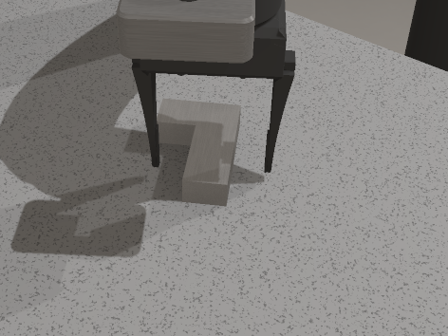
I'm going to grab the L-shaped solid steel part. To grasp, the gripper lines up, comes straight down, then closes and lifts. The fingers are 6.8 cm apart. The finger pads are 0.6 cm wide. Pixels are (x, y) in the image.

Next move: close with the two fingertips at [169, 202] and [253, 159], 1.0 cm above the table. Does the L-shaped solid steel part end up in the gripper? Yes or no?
No
